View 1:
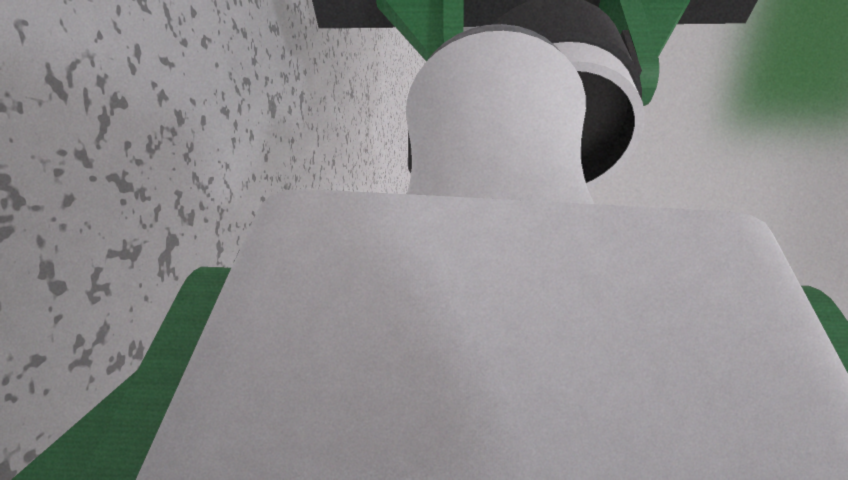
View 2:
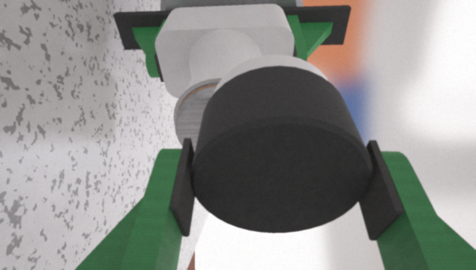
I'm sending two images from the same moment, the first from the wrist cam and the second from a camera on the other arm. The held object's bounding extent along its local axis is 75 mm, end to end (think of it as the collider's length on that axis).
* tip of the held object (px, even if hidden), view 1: [493, 98]
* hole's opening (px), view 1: [558, 137]
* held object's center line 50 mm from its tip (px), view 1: [496, 319]
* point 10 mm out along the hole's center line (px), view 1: [565, 168]
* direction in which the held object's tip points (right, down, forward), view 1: [0.08, -0.74, 0.66]
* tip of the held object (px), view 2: [222, 134]
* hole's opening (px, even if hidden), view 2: [271, 112]
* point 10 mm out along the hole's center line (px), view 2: [269, 92]
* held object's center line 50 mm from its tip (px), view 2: [226, 61]
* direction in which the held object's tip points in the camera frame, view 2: [0.01, 0.67, -0.75]
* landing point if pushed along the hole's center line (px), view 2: [221, 139]
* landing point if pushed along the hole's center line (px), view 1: [492, 92]
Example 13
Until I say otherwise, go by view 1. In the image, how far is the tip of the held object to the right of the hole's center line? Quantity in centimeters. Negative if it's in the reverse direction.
-1.1
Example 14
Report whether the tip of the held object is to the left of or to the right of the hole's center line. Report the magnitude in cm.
left, 1.1 cm
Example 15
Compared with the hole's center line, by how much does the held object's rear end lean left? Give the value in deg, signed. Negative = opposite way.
+2.1
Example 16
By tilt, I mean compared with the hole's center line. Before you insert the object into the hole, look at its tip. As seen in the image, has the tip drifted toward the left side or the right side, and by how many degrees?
The right side, 2.1 degrees
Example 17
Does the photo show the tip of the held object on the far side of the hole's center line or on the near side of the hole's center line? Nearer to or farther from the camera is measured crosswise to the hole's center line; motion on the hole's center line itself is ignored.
near side
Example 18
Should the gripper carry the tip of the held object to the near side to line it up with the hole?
no
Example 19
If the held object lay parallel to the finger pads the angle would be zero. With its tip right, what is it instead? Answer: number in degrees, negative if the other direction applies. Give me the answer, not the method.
+2.2
